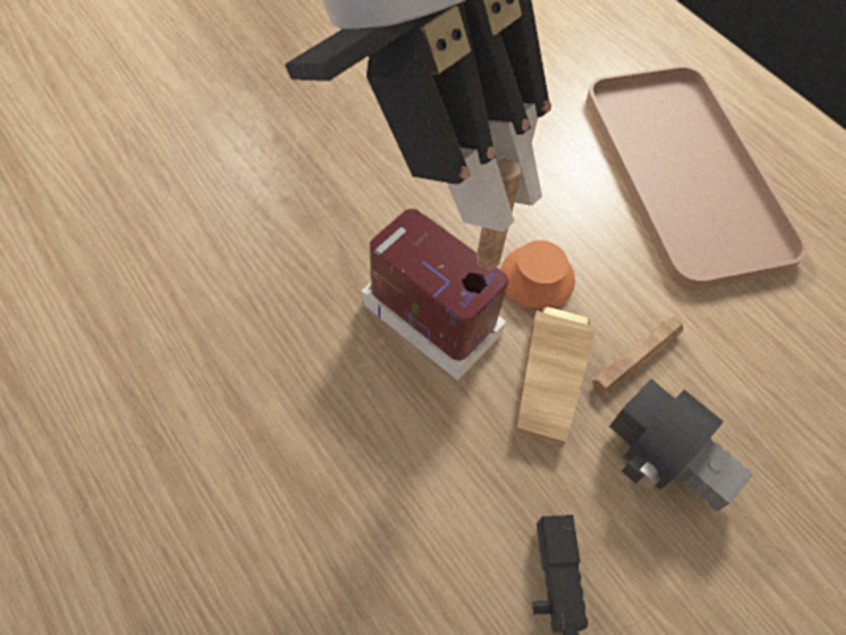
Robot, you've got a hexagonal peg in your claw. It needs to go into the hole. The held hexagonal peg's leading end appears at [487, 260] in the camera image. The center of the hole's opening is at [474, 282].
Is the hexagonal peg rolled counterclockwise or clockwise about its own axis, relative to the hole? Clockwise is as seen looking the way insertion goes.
Clockwise
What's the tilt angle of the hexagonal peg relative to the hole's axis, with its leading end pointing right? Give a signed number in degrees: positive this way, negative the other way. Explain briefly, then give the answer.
Leading end at [487, 260]
50 mm back along its center line: [501, 195]
If it were straight, that would be at [501, 195]
The difference has a component of 0.0 px left
At about 2.34 px/mm, that's 0.0 / 2.34 = 0.0 mm
Its back end leans asin(0.0 / 50) = 0° that way
Final answer: 0
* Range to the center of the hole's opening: 37.6 cm
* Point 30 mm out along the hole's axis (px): [481, 249]
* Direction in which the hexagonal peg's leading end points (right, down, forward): [-0.04, 0.49, 0.87]
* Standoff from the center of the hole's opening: 23.5 mm
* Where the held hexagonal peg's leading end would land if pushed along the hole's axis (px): [482, 286]
